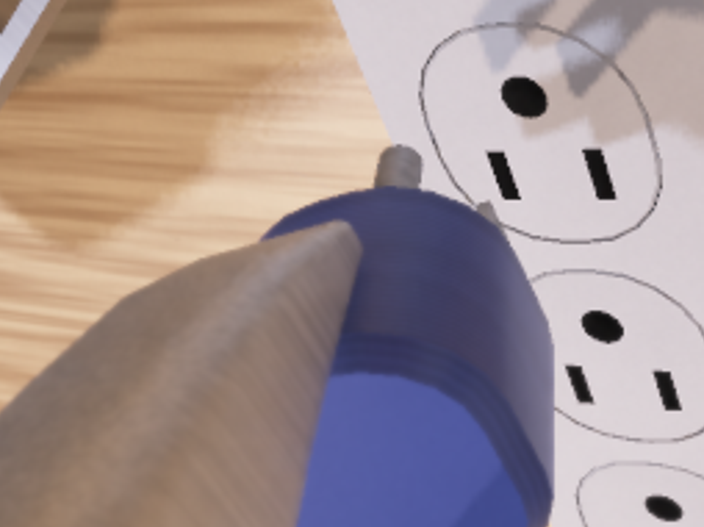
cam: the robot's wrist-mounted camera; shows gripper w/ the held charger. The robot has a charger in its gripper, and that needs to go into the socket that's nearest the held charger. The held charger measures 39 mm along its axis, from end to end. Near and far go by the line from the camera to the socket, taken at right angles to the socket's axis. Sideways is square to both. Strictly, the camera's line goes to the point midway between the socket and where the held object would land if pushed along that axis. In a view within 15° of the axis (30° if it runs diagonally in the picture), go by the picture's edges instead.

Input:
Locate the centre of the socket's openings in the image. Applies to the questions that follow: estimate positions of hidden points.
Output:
(538, 139)
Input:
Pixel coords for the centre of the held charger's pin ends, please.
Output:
(422, 201)
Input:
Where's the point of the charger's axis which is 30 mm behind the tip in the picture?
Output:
(390, 411)
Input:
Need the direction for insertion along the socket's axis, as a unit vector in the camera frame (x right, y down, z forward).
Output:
[0.33, -0.56, 0.76]
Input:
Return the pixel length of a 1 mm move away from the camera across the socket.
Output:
6.3
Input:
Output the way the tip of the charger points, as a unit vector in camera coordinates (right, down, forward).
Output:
[-0.03, -0.56, 0.83]
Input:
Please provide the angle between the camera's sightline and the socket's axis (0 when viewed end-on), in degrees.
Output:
43 degrees
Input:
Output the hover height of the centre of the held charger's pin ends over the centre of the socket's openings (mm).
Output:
14.2 mm
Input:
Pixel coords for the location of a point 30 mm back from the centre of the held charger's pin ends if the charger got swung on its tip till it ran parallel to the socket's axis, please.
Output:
(276, 407)
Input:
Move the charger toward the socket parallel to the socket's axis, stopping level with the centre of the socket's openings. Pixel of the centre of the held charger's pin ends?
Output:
(475, 127)
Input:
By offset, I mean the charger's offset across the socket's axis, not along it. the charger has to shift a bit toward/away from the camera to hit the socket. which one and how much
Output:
toward, 4.0 mm
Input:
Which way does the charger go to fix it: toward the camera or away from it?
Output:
Toward the camera, 4.0 mm.
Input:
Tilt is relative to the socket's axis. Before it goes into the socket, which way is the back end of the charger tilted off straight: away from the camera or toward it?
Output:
The back end is tilted 13° toward the camera.
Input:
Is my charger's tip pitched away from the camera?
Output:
Yes.
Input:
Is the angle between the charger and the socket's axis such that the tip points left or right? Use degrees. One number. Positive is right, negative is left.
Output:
-17
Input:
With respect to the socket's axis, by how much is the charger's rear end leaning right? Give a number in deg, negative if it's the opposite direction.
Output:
17
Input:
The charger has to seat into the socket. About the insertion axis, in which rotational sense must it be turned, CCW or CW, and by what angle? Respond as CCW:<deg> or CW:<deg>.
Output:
CW:3
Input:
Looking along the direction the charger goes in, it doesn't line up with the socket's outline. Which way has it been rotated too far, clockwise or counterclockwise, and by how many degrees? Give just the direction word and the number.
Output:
counterclockwise 3
